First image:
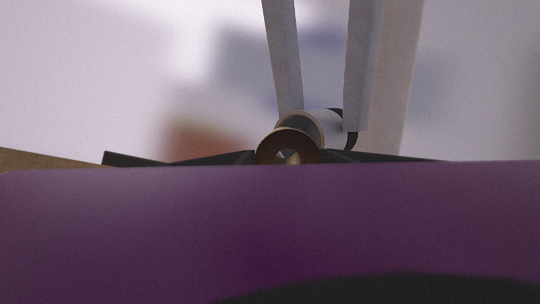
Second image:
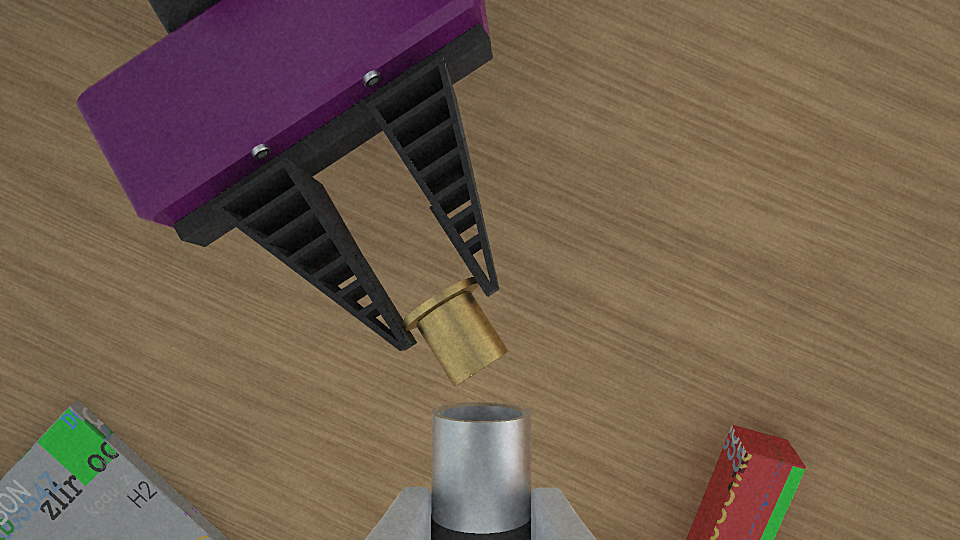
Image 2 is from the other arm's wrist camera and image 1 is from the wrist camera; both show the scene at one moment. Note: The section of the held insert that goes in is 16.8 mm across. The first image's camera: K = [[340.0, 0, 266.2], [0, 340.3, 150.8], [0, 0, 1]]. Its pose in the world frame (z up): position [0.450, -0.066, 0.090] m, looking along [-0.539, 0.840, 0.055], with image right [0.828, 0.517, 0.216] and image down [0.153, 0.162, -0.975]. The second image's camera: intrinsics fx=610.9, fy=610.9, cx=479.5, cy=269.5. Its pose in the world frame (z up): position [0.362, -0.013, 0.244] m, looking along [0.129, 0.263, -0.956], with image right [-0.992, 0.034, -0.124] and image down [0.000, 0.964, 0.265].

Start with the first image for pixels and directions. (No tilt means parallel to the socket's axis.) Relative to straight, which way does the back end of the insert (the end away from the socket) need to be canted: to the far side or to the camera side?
Far side
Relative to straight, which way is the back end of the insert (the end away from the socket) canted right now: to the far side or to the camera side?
Camera side
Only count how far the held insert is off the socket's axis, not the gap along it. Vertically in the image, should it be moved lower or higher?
Higher
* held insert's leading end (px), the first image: (284, 147)
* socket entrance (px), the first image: (297, 140)
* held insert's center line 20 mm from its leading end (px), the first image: (287, 160)
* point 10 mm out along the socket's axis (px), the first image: (285, 142)
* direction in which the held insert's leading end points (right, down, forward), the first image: [0.01, -0.24, 0.97]
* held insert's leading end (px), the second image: (481, 369)
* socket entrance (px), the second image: (481, 411)
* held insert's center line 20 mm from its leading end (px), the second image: (440, 303)
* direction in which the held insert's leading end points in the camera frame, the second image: [0.54, 0.83, -0.15]
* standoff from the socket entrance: 10.4 mm
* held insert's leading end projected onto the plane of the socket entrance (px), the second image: (481, 410)
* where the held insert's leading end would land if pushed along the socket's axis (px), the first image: (297, 144)
